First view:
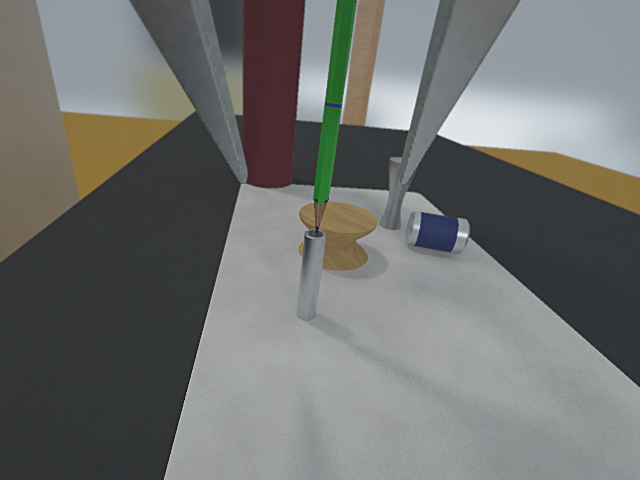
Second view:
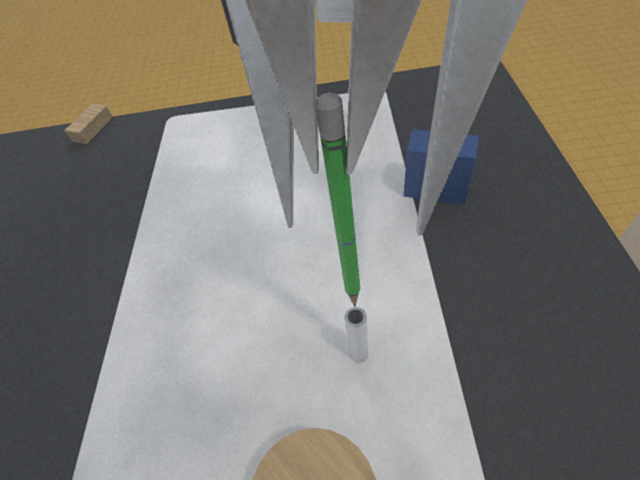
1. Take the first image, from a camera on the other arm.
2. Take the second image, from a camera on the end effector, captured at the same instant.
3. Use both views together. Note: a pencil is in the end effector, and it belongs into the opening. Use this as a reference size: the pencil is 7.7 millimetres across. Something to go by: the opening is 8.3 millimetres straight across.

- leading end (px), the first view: [316, 233]
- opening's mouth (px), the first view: [315, 233]
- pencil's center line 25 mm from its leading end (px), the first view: [322, 185]
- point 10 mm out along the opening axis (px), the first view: [317, 215]
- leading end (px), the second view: [354, 306]
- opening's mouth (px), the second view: [355, 316]
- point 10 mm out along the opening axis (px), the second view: [354, 307]
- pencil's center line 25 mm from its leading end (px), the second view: [351, 282]
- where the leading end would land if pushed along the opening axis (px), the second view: [355, 308]
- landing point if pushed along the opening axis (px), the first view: [315, 237]
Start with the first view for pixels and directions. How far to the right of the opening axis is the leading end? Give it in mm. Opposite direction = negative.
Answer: 0
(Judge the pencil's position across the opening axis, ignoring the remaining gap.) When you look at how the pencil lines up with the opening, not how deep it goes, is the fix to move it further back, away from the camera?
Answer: Yes
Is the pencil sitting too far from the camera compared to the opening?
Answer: No
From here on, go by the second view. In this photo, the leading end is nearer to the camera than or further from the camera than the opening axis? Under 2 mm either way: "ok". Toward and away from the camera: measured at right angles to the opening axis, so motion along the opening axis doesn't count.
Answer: further
